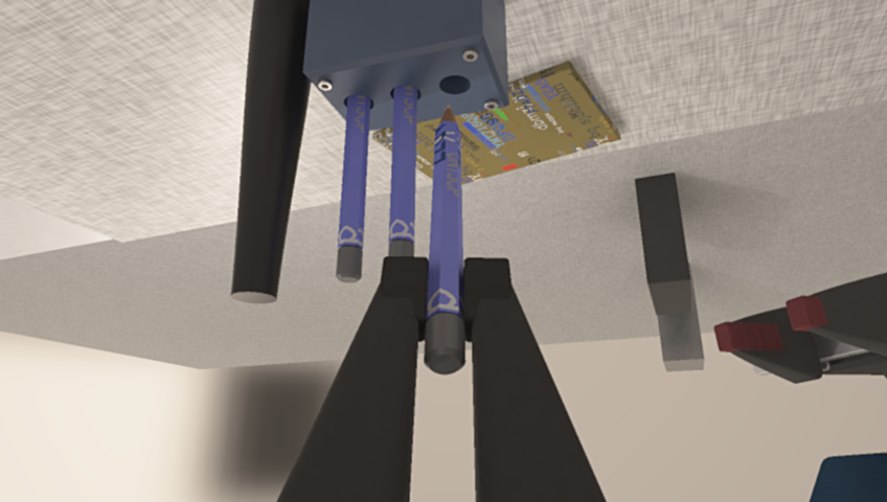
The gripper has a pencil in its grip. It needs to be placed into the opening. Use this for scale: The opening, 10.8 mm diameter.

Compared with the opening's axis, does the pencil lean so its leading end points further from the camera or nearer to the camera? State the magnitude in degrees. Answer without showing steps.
Further, 29 deg
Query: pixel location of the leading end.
(448, 105)
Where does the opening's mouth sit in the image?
(454, 85)
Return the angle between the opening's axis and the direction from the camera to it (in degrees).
54 deg
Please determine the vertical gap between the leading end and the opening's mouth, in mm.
8.3 mm
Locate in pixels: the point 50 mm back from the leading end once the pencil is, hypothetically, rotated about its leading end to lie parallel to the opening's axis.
(448, 245)
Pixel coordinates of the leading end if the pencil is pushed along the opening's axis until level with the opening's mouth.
(448, 84)
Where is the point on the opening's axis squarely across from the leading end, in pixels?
(455, 106)
